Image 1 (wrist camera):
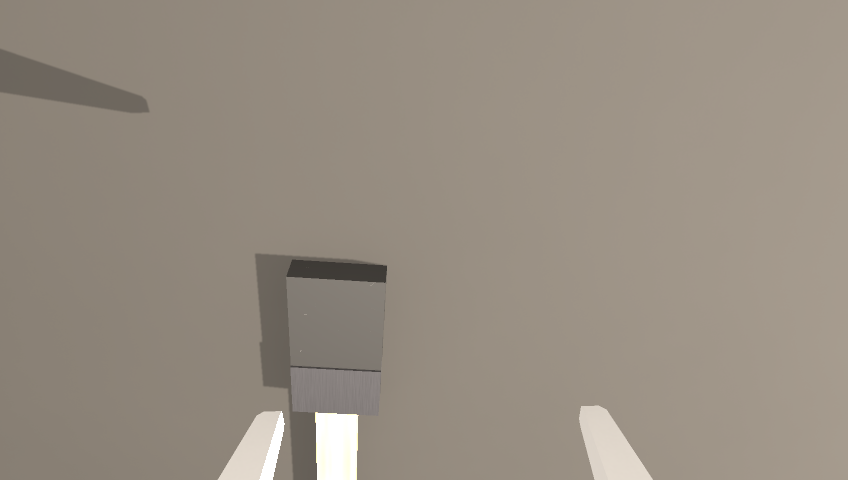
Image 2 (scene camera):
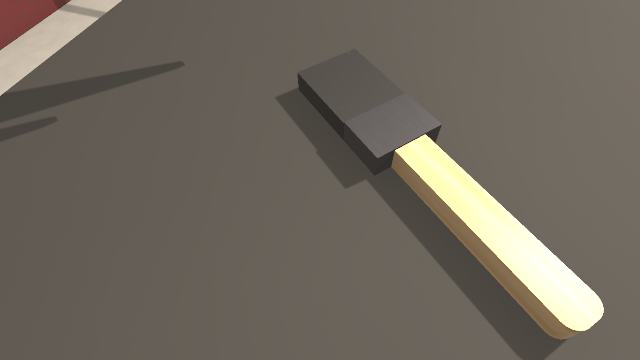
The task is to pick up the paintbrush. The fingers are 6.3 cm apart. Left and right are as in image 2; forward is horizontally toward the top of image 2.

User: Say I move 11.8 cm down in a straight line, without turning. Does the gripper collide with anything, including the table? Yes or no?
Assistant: Yes
